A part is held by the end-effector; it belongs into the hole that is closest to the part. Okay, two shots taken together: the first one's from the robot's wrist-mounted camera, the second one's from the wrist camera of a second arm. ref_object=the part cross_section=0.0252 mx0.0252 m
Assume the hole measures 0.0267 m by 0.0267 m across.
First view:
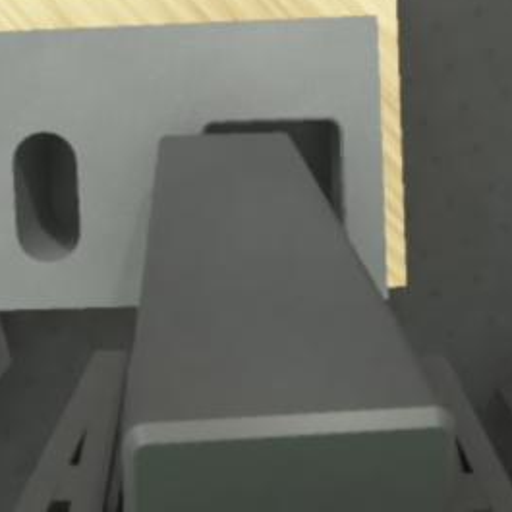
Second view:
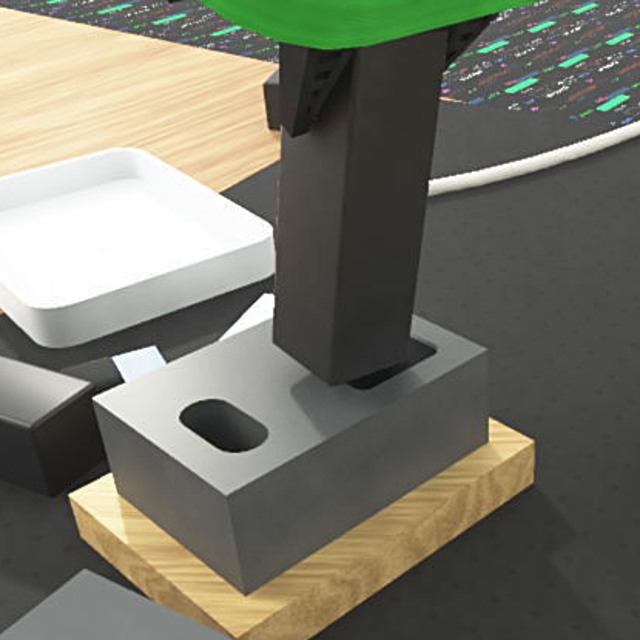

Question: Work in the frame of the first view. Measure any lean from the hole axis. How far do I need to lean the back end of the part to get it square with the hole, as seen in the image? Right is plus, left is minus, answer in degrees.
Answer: -7°
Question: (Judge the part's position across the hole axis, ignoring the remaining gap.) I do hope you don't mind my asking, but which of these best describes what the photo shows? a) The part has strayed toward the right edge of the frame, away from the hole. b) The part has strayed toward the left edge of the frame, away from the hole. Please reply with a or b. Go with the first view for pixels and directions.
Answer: b
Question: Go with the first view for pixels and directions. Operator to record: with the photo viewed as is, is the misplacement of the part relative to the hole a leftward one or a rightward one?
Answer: Leftward
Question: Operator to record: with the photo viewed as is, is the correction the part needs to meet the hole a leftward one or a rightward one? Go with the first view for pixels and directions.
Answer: Rightward
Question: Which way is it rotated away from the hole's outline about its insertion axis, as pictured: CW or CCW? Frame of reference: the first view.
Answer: CW
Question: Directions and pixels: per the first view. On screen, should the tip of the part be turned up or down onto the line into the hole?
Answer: down
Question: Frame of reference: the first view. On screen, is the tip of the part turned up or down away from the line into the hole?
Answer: up
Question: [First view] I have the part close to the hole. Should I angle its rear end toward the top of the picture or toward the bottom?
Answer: Top
